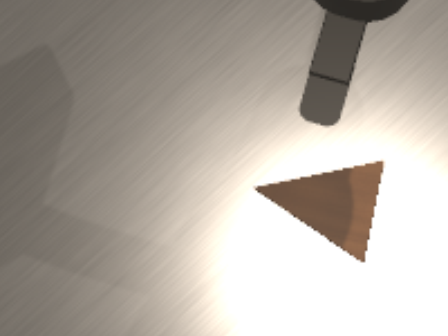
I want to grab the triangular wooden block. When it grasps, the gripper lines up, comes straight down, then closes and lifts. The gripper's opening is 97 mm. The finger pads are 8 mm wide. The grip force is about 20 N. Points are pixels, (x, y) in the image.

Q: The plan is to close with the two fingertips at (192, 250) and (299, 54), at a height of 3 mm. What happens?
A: The fingers miss it, and close on air.
